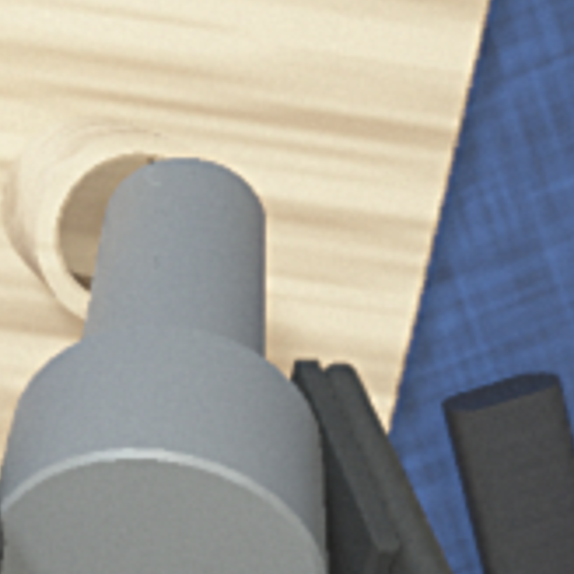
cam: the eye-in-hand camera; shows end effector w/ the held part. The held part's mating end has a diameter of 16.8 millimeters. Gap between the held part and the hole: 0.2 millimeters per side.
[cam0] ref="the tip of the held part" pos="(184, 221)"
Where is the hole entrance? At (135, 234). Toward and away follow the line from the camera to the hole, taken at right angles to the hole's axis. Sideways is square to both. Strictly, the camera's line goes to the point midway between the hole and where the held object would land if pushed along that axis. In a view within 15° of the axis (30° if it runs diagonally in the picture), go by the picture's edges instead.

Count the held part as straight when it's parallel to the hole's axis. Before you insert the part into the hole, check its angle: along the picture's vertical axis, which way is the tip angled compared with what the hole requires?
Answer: Up

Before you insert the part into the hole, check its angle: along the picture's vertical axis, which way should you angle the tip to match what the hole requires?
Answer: Down

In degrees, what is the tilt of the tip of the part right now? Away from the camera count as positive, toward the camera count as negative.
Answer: +3°

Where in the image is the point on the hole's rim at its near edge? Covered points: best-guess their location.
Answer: (72, 196)

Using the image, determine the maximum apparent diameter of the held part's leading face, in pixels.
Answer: 137 px

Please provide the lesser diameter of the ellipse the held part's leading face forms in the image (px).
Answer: 115 px

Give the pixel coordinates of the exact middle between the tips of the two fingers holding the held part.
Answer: (125, 401)

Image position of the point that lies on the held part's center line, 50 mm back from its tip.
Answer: (154, 527)

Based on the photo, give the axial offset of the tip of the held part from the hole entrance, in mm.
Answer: 10.9 mm

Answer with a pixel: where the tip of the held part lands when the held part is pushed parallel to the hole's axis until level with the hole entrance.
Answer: (158, 207)

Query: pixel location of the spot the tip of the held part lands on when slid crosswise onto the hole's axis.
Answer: (159, 250)

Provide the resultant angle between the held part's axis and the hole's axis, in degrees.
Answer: 27 degrees
